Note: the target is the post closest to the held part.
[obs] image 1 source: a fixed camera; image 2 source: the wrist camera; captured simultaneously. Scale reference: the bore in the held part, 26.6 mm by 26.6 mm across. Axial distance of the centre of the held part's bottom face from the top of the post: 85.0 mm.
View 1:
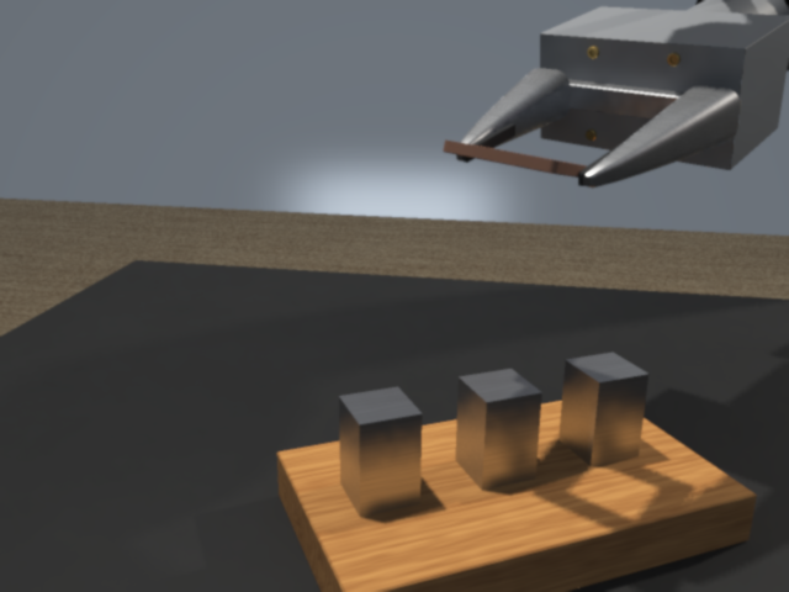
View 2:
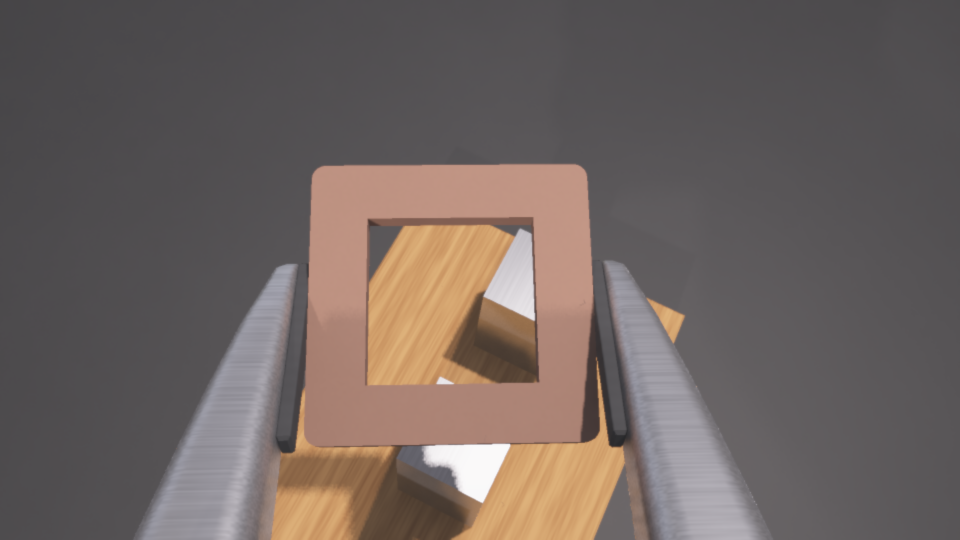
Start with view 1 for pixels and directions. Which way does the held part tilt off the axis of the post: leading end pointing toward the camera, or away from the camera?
Toward

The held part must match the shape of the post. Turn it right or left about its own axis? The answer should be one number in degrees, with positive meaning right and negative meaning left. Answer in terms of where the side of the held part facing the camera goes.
-27.6

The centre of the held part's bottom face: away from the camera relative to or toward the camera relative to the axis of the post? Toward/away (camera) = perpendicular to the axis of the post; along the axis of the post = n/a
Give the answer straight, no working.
Toward

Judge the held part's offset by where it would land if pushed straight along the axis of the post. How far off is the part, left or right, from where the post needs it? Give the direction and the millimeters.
5.7 mm right

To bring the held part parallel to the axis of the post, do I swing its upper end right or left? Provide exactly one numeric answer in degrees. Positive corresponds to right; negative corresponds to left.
-8.5

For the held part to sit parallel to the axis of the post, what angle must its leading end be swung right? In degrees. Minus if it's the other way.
8.5

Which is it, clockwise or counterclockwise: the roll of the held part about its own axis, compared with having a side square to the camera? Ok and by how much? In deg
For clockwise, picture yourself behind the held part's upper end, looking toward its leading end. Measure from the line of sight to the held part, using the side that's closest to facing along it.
Clockwise, 30.5°
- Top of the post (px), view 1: (499, 384)
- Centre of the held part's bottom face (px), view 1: (528, 167)
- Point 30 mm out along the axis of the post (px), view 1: (503, 311)
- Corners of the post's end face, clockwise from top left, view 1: (458, 376), (511, 368), (542, 392), (486, 402)
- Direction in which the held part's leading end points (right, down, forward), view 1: [-0.18, 0.96, 0.21]
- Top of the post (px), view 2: (460, 437)
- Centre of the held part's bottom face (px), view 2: (451, 304)
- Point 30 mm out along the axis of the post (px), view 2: (468, 402)
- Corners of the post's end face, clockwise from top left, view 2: (440, 376), (523, 417), (482, 502), (396, 458)
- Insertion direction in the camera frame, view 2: [-0.08, 0.43, 0.90]
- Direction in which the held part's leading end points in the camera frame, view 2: [-0.03, 0.25, 0.97]
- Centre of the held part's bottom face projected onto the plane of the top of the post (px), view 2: (434, 439)
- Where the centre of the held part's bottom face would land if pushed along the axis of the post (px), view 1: (514, 389)
